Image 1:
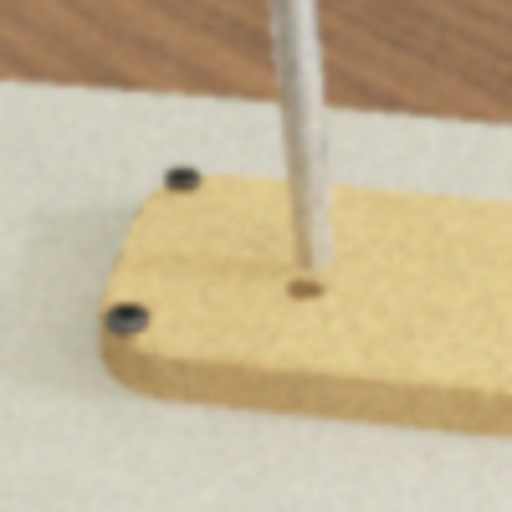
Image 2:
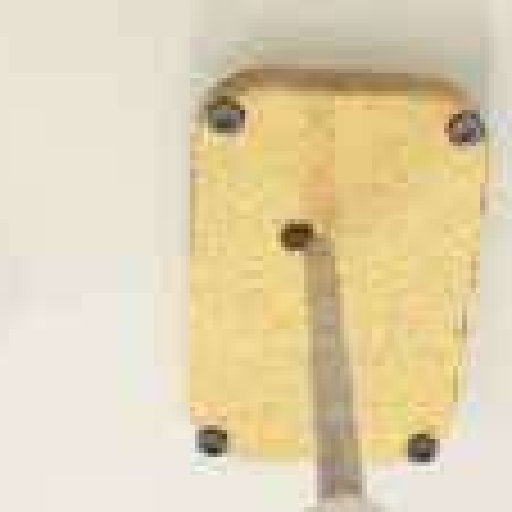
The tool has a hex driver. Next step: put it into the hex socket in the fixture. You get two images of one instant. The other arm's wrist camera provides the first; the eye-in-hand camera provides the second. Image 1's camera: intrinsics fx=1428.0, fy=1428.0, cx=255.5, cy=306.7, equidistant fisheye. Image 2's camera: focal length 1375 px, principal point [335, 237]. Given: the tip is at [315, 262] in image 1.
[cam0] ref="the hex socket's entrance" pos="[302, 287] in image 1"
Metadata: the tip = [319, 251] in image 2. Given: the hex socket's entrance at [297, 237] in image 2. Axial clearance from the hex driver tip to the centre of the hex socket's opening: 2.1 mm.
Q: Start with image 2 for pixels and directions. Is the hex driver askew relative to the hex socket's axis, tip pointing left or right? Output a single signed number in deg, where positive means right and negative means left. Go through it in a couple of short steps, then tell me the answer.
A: Tip at [319, 251]
50 mm back along its center line: [332, 396]
If it were straight, that would be at [329, 432]
The difference has a component of 4.3 px right
At about 7.06 px/mm, that's 4.3 / 7.06 = 0.6 mm
Its back end leans asin(0.6 / 50) = 1° that way, so its tip points left
So: -1

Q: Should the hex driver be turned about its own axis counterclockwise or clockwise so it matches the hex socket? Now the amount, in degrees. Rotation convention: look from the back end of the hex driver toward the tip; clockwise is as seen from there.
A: Can't tell exactly from this view: somewhere between 12° clockwise and 19° counterclockwise. A closer look or another angle would help.

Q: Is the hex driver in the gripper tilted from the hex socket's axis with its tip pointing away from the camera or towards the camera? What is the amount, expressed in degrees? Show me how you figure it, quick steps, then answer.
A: Tip at [319, 251]
50 mm back along its center line: [332, 396]
If it were straight, that would be at [329, 432]
The difference has a component of 34.6 px towards the camera
At about 5.68 px/mm, that's 34.6 / 5.68 = 6.1 mm
Its back end leans asin(6.1 / 50) = 7° that way, so its tip points away from the camera
So: Away, 7°

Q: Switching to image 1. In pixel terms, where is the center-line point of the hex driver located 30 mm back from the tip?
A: [298, 71]

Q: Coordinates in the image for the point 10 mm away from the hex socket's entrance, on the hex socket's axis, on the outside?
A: [305, 227]

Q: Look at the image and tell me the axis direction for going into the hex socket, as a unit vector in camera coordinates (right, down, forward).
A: [-0.03, 0.83, 0.56]

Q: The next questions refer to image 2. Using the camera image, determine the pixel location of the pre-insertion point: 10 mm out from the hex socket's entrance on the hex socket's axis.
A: [298, 267]

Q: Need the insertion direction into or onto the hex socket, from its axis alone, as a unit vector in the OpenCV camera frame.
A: [-0.04, -0.51, 0.86]

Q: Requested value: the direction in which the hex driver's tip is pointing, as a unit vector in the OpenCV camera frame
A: [-0.05, -0.40, 0.92]

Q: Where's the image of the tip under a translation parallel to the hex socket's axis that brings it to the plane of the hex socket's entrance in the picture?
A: [318, 244]

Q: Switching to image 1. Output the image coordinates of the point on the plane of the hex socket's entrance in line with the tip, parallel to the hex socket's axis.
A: [314, 274]
